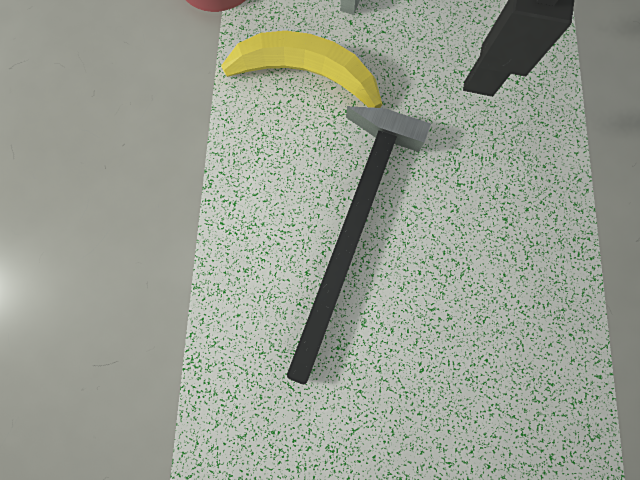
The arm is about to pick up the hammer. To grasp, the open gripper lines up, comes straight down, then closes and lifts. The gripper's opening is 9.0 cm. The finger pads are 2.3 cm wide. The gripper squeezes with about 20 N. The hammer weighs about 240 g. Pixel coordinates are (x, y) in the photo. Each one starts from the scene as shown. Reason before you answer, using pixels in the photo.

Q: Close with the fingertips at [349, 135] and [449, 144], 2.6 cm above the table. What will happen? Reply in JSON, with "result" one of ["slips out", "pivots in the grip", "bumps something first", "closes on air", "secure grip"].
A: Way in: clear.
Between the pads: nothing. They close 0.5 cm short of it.
Answer: {"result": "closes on air"}

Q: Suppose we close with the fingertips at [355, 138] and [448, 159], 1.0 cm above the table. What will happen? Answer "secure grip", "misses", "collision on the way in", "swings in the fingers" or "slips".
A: Way in: clear.
The fingers overlap it by 1.0 cm from their tips.
Width at the pads: 4.6 cm
Once gripped, the pads press on it about 5° from head-on.
Weight: about 240 g
Center of mass: [385, 146], 0.8 cm horizontally from the middle of where it's gripped
The pads can hold that.
Answer: secure grip

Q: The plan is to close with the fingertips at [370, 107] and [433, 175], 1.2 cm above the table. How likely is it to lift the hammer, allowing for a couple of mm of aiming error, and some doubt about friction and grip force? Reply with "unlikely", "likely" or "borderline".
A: Way in: a finger hits the hammer at [361, 109].
Answer: unlikely

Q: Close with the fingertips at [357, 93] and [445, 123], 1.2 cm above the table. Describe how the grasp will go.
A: Way in: a finger hits the banana at [354, 71].
Answer: A finger hits the banana on the way in.

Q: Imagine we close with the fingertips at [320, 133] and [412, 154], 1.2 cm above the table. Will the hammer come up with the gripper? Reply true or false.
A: Way in: a finger hits the hammer at [418, 140].
Answer: false
